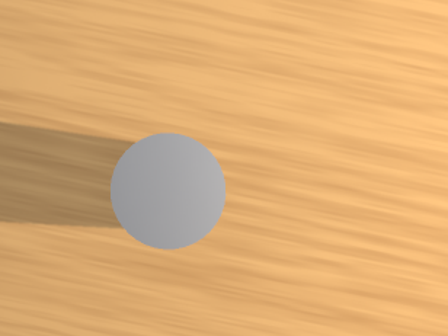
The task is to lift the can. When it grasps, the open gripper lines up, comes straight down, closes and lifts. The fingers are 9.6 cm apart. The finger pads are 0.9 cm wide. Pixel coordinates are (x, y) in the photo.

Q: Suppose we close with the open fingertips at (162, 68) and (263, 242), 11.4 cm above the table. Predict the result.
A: A finger catches its edge, and pushes it aside.
